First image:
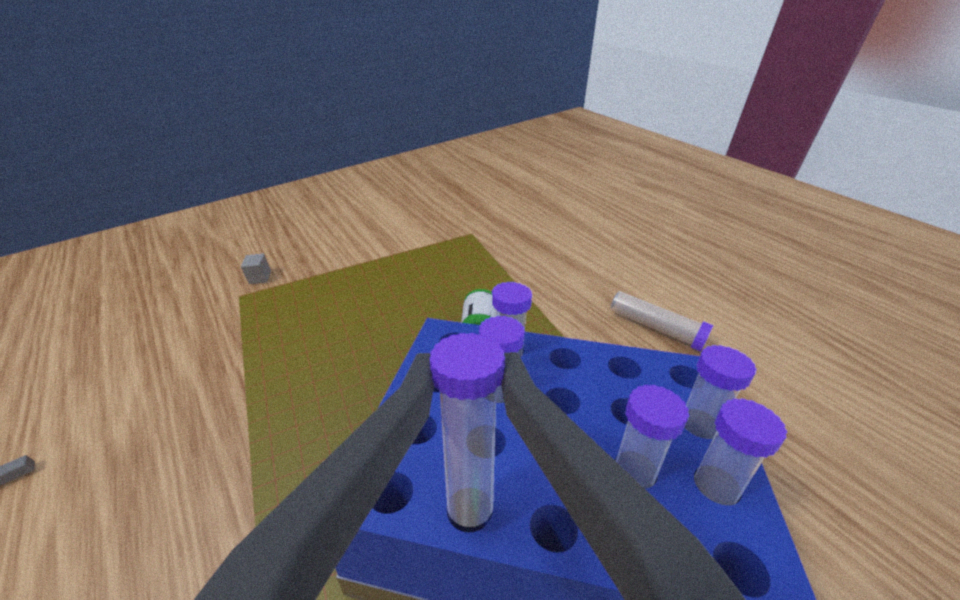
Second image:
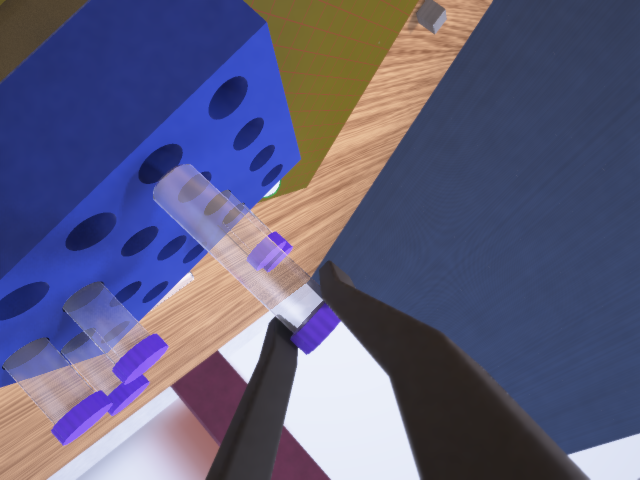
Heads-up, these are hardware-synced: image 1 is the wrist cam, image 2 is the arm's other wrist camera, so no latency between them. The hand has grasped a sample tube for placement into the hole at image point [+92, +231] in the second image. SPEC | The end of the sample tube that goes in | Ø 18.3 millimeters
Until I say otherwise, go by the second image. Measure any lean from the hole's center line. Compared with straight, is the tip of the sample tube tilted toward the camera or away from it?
The tip is tilted 2° toward the camera.
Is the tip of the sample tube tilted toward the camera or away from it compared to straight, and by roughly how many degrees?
Toward the camera, 2°
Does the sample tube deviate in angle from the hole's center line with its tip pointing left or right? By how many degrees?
Left, 2°
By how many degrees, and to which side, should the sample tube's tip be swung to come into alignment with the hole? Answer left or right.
2 degrees, right
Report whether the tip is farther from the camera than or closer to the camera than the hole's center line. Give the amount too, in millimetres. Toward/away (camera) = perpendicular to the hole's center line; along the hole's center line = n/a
Closer, 11.8 mm
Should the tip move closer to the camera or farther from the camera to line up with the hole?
Farther
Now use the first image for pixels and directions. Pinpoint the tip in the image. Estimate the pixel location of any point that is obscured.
(470, 505)
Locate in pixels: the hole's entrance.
(553, 527)
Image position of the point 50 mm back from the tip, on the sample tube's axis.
(468, 417)
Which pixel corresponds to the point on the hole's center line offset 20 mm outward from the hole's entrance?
(559, 499)
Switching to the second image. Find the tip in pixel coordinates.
(172, 181)
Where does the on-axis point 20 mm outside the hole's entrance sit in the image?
(128, 269)
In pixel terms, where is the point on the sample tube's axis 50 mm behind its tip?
(272, 276)
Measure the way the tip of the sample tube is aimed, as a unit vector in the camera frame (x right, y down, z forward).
[-0.73, -0.68, 0.06]
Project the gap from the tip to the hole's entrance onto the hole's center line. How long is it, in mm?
9.8 mm
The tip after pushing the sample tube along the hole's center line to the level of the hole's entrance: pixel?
(153, 163)
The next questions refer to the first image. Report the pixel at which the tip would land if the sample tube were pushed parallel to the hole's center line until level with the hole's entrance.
(470, 519)
